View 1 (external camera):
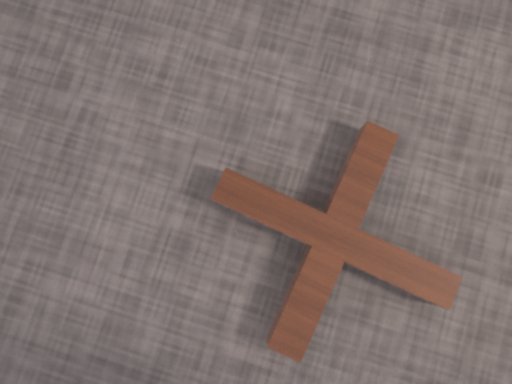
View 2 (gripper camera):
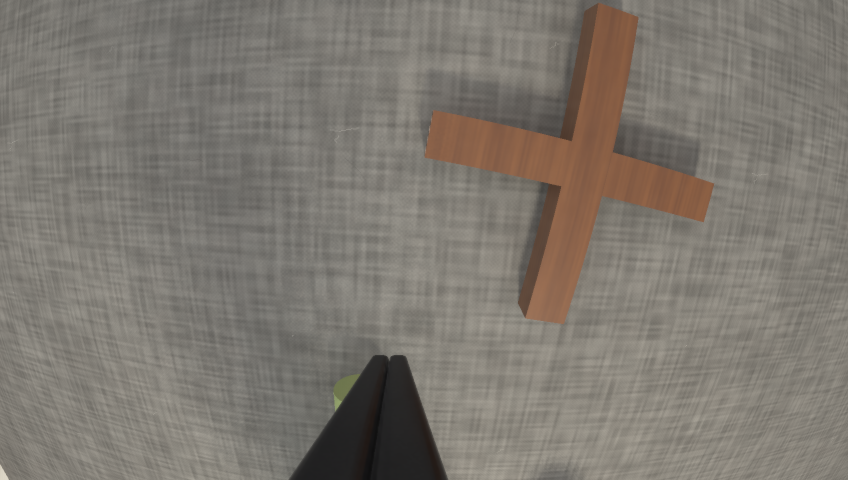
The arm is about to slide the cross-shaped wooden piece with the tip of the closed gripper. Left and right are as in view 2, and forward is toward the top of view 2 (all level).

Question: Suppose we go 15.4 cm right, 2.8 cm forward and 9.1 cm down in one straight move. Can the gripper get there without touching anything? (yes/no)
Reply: yes
